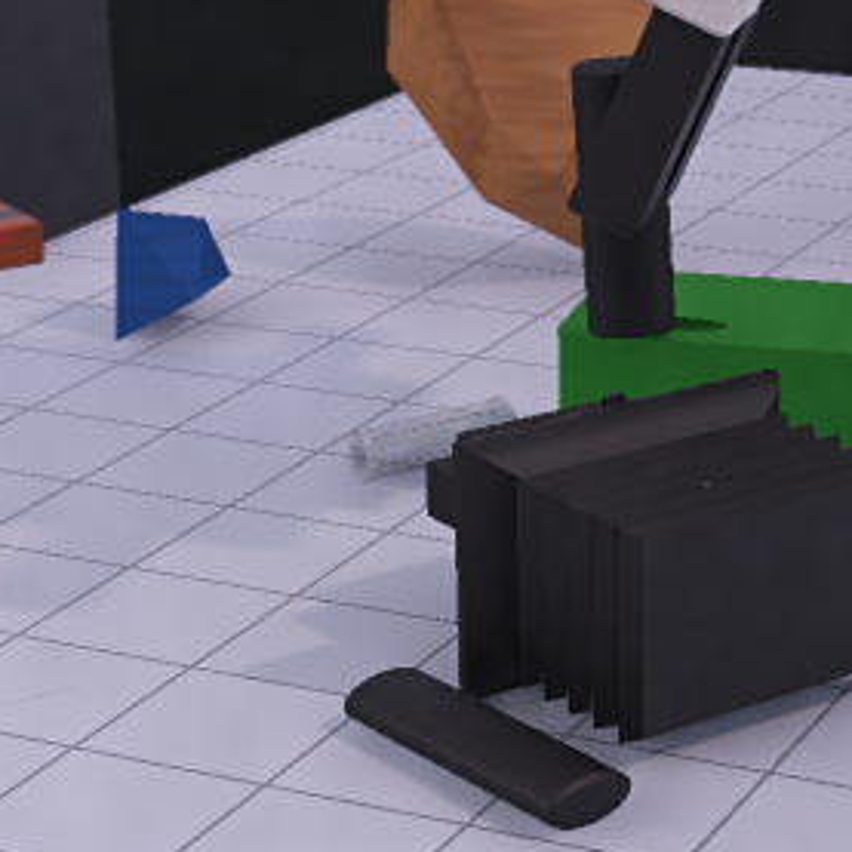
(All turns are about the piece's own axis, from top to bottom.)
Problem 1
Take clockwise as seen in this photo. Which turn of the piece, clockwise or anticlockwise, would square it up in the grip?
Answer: Clockwise
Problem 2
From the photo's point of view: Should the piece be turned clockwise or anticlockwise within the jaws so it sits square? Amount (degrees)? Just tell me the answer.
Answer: 14 deg clockwise
